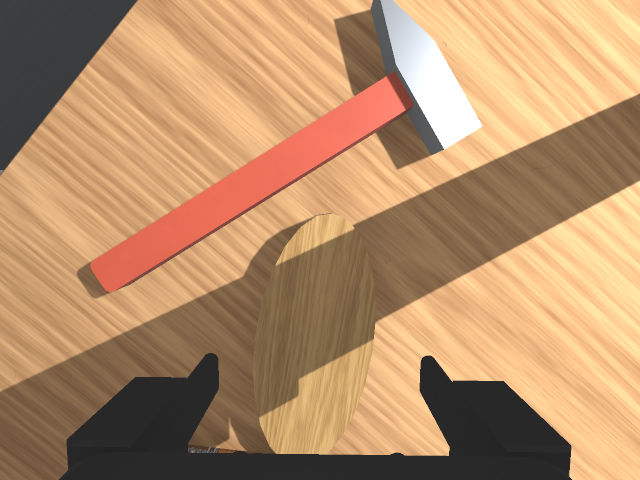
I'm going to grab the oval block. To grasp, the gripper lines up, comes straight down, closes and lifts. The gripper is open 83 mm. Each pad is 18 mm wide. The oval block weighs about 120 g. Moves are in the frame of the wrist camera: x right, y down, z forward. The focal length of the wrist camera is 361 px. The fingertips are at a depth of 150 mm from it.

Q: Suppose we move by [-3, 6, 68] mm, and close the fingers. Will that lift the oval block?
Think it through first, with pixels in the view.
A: Open fingertips: [245, 340] and [382, 342]
Their height above the table: 16 mm
Way in: clear.
The fingers overlap it by 8 mm from their tips.
Width at the pads: 69 mm
Once gripped, the pads press on it about 5° from head-on.
Weight: about 120 g
Center of mass: [314, 336], 2 mm horizontally from the middle of where it's gripped
The pads can hold that.
Answer: Yes
